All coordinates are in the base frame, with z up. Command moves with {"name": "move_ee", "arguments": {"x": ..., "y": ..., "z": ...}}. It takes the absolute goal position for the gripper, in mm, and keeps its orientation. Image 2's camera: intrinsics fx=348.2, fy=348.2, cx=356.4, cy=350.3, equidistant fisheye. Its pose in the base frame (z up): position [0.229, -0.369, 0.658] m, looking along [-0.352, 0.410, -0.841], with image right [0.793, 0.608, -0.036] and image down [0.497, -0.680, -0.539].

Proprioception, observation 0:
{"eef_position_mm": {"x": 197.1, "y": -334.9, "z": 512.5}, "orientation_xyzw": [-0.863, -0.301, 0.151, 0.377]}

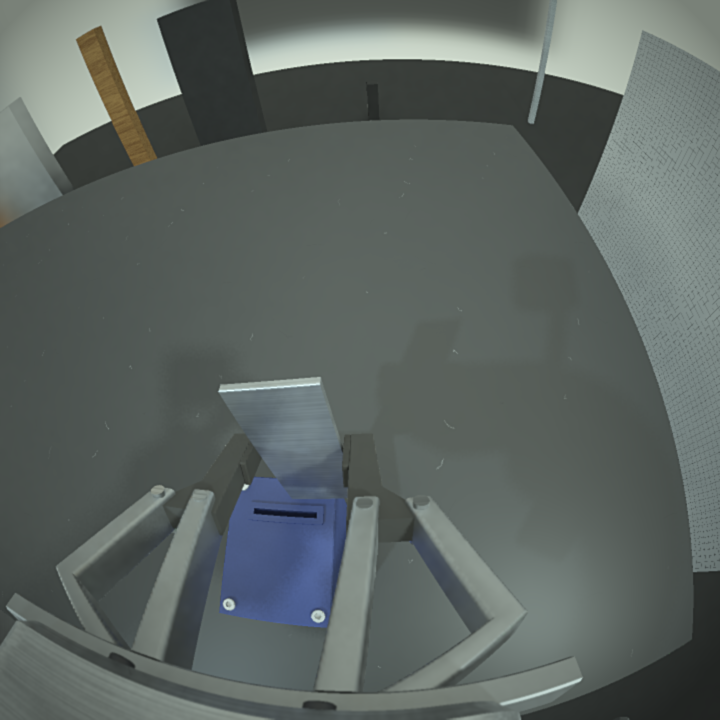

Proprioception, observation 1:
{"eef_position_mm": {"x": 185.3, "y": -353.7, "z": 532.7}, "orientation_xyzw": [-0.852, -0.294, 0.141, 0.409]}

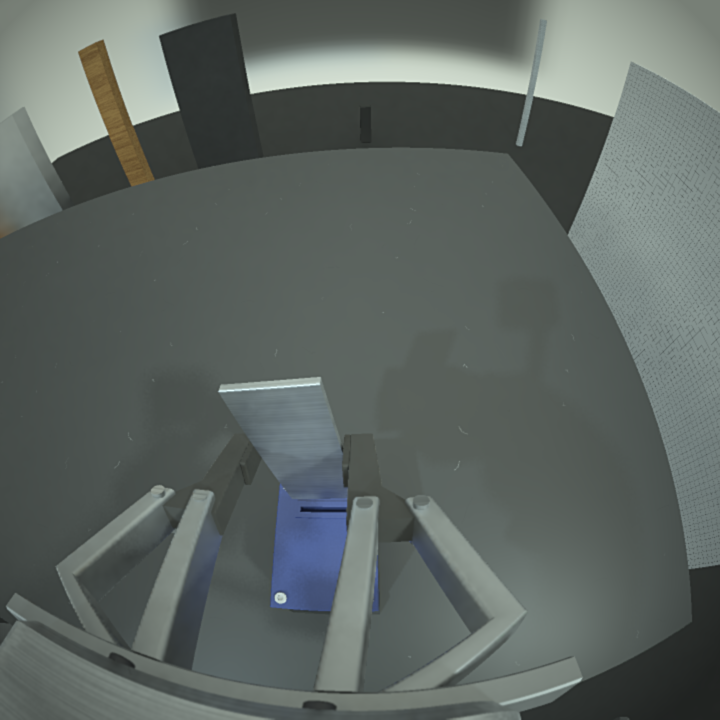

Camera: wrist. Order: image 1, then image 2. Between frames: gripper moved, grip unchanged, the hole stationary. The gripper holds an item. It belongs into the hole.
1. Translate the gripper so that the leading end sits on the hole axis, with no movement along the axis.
{"name": "move_ee", "arguments": {"x": 185.2, "y": -353.5, "z": 532.7}}
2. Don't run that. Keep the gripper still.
{"name": "move_ee", "arguments": {"x": 185.3, "y": -353.7, "z": 532.7}}
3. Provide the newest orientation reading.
[-0.852, -0.294, 0.141, 0.409]
